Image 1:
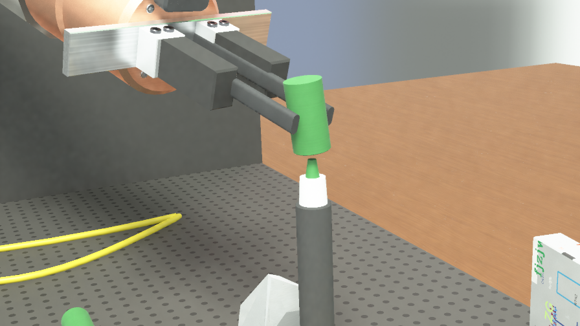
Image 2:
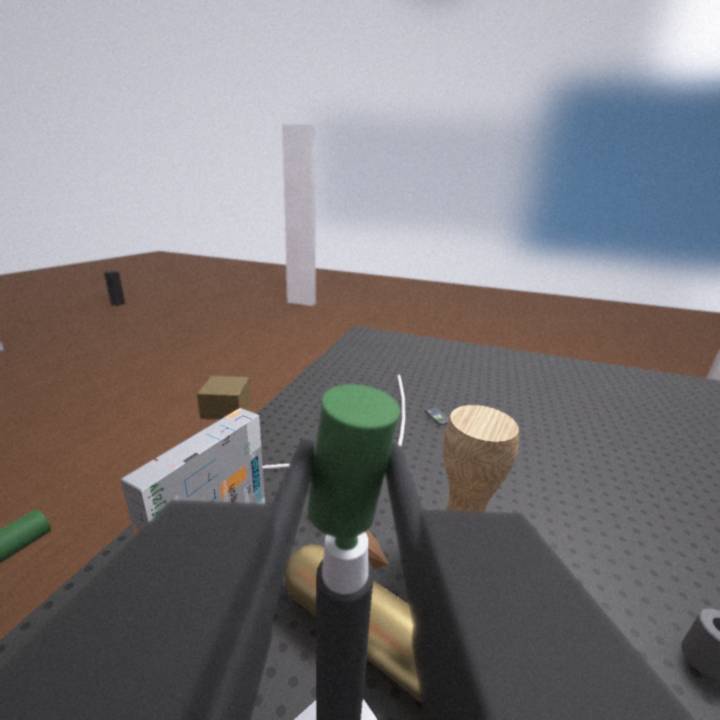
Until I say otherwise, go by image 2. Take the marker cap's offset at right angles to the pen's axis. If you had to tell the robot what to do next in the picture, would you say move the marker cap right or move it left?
I'd say move it right.
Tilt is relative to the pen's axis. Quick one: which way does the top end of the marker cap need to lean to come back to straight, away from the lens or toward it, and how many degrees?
Away from the lens, 1.9°
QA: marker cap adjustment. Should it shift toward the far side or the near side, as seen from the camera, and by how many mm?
Far side, 1.5 mm
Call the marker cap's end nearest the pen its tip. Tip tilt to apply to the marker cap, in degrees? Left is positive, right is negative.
-6.5°
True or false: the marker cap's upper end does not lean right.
false
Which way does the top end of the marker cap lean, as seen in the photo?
Right
